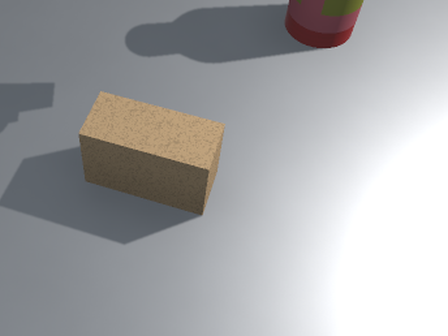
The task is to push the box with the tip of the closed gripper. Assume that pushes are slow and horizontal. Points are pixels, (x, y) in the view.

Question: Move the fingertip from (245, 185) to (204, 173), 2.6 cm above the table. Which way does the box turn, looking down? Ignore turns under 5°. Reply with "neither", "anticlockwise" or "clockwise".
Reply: neither
